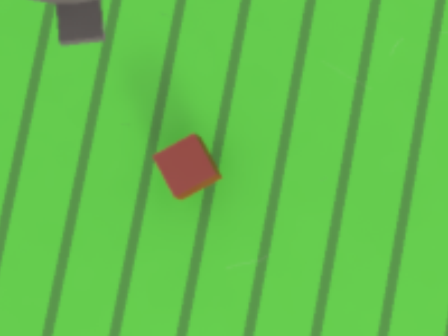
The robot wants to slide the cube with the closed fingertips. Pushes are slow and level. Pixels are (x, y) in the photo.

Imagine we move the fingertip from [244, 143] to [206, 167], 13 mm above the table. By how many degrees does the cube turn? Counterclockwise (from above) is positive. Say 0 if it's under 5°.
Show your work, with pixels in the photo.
In the photo, it goes mostly left.
The center of mass is at [187, 166].
The push's line passes below the center of mass.
Pushing left, below the center of mass, turns it clockwise.
Answer: -22
